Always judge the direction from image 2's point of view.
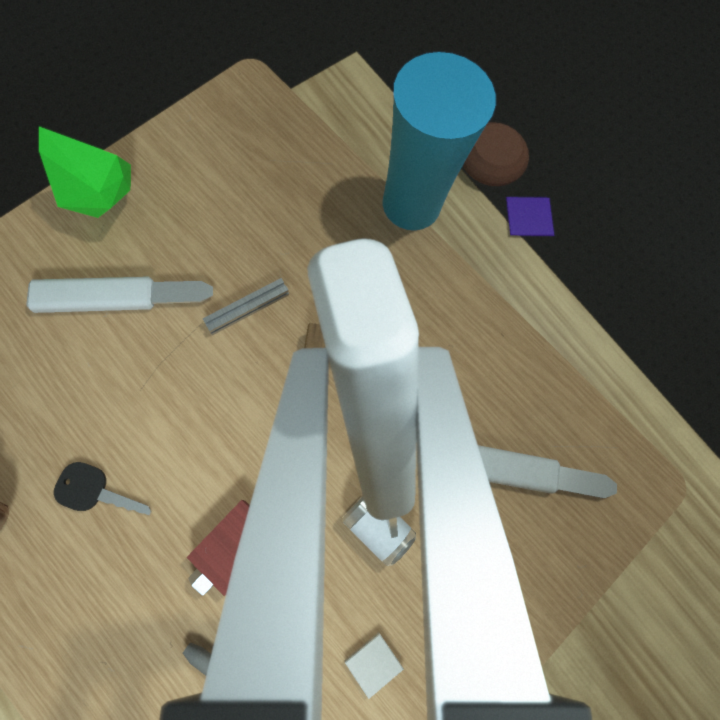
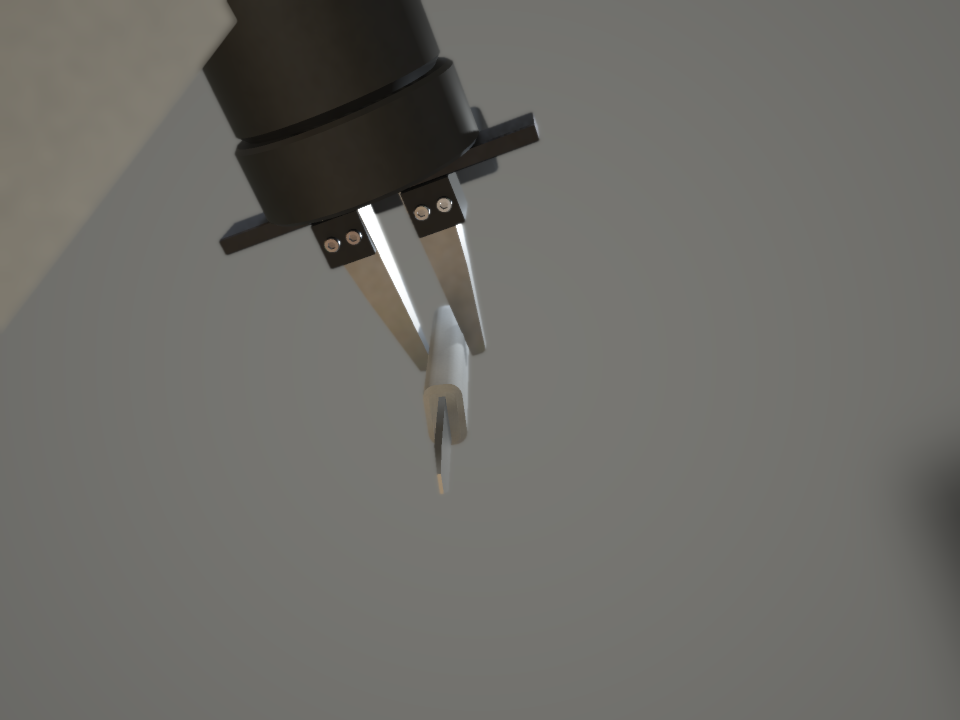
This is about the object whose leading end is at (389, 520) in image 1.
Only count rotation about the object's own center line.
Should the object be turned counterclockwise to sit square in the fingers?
Yes
